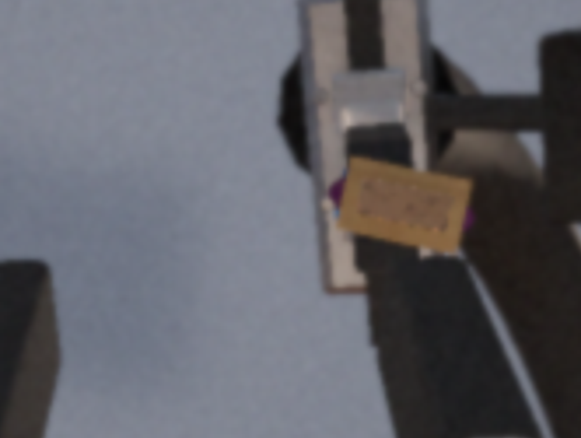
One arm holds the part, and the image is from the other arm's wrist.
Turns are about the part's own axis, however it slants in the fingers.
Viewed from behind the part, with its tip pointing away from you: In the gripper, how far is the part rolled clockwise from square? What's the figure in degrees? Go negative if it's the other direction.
-16
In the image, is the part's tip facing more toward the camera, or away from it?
Toward
